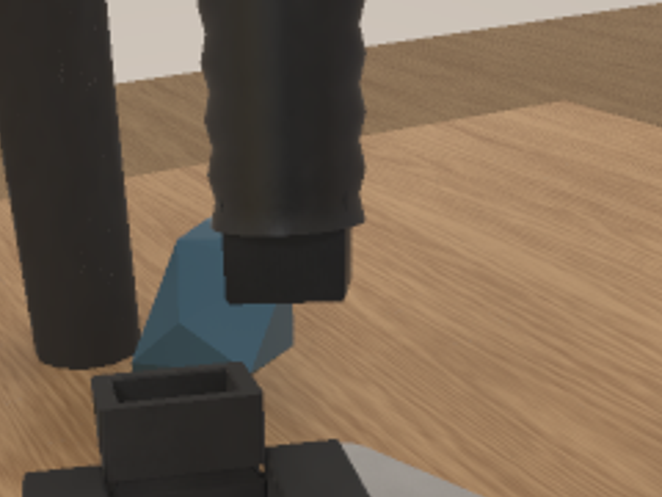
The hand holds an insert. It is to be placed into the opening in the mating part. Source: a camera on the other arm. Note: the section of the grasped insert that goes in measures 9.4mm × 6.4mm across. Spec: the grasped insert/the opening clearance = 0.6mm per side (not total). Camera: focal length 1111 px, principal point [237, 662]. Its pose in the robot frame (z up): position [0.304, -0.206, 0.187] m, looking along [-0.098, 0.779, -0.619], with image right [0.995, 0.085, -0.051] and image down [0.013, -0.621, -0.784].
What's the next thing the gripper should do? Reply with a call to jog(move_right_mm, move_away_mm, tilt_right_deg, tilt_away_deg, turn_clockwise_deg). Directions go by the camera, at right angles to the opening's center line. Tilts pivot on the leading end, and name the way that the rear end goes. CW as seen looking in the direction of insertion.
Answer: jog(-10.2, 7.3, 0, 0, -19)
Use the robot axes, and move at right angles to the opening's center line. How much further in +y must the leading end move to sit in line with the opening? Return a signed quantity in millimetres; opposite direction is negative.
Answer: 6.0
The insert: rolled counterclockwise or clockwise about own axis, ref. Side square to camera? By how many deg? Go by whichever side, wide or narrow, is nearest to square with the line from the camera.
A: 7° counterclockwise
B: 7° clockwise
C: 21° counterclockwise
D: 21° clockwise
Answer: B
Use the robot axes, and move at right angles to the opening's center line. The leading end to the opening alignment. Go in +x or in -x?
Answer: -x
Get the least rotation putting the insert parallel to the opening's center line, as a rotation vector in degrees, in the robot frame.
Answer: [0, 0, 0]
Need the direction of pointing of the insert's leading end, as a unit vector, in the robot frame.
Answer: [0.02, -0.15, -0.99]
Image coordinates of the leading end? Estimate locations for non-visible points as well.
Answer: [289, 295]
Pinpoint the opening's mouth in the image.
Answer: [173, 384]
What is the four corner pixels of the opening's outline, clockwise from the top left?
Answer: [111, 379], [225, 367], [239, 389], [117, 402]
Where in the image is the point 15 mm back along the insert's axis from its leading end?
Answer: [283, 83]
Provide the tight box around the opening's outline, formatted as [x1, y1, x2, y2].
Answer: [111, 367, 239, 402]
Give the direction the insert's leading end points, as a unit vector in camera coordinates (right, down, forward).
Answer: [0.05, 0.87, 0.49]
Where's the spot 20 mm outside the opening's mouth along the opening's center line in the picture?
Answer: [153, 137]
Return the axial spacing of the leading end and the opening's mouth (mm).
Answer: 8.6 mm
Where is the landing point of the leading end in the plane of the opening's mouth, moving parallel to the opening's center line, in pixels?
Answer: [293, 401]
